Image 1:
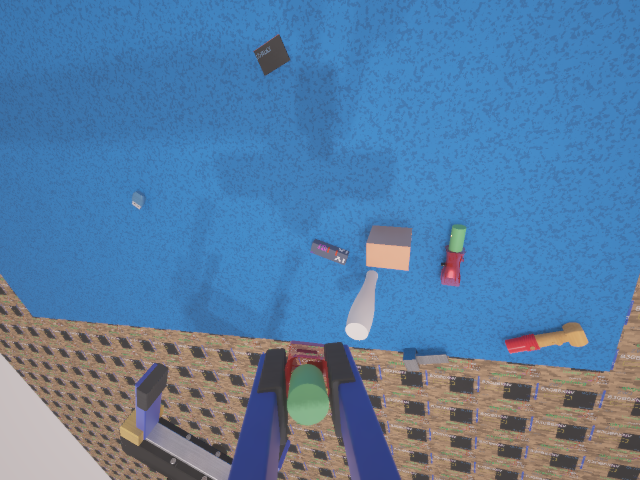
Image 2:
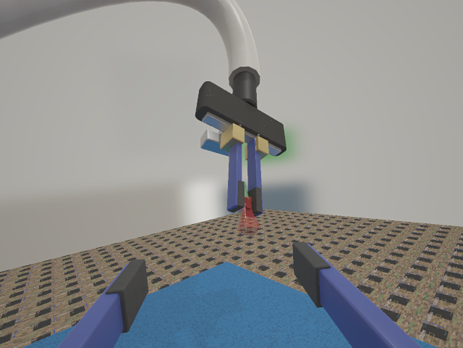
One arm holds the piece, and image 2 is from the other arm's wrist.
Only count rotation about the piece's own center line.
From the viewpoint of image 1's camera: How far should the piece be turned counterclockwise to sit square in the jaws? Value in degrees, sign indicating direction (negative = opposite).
12
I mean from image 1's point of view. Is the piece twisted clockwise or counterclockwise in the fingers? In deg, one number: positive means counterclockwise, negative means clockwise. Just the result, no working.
-12
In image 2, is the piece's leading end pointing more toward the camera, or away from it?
Toward
